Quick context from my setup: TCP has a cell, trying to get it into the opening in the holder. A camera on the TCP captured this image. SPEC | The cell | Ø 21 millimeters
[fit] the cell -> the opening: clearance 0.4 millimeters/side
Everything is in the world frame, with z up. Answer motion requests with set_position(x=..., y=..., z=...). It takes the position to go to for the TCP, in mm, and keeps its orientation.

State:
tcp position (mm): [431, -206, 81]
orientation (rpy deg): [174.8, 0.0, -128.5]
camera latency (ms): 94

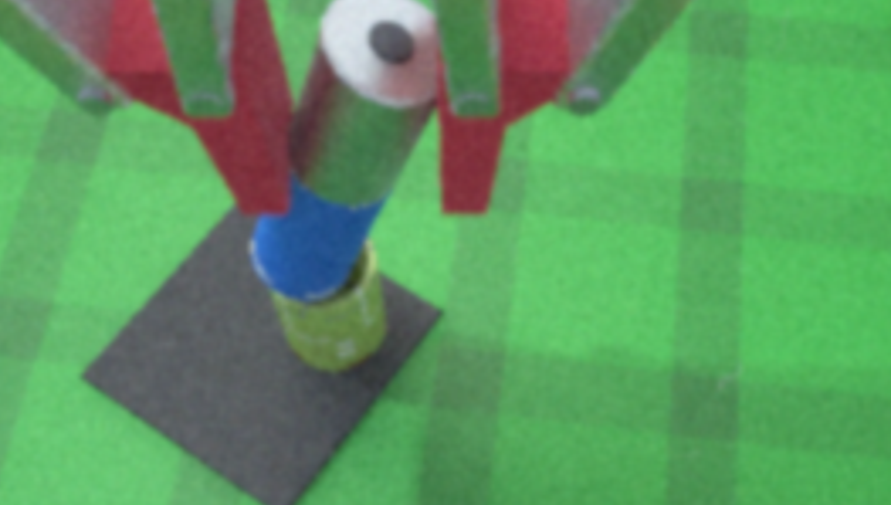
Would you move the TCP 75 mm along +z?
set_position(x=431, y=-206, z=156)
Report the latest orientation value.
[174.8, 0.0, -128.5]
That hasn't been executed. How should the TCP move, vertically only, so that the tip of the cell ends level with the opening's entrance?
set_position(x=431, y=-206, z=75)
